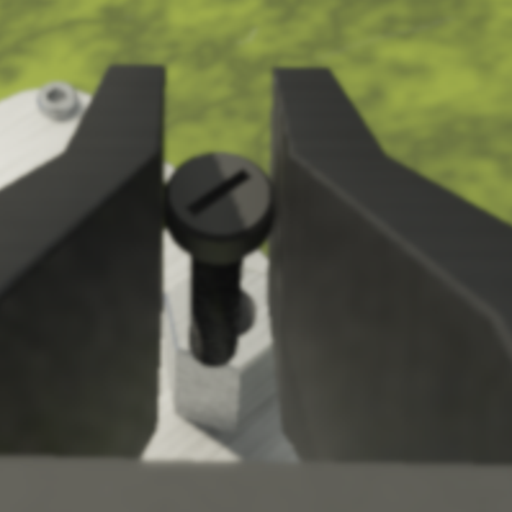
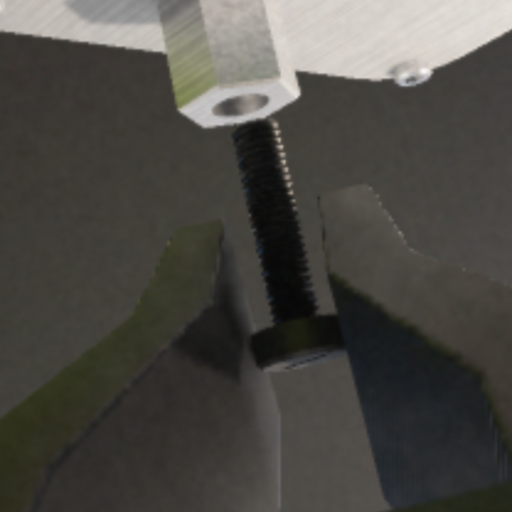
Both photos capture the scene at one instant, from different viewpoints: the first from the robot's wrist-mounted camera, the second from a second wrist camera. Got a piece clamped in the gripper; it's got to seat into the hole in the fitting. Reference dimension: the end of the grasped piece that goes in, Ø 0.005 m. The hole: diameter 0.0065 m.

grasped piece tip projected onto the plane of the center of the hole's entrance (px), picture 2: (244, 81)
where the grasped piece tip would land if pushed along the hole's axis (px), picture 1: (212, 372)
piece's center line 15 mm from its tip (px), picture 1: (216, 256)
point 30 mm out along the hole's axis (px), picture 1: (235, 124)
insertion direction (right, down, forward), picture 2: [-0.20, -0.91, 0.35]

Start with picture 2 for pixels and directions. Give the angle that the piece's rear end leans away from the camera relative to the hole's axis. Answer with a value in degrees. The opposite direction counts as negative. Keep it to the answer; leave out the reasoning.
0
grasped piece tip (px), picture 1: (213, 346)
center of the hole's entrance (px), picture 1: (226, 311)

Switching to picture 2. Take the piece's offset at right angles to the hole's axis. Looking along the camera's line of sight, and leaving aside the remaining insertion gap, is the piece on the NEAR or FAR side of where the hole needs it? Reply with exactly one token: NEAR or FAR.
NEAR

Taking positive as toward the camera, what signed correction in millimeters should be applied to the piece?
-7 mm
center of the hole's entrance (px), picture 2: (240, 105)
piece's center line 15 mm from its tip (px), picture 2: (285, 268)
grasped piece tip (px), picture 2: (253, 126)
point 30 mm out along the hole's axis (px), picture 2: (299, 376)
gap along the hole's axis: 5 mm
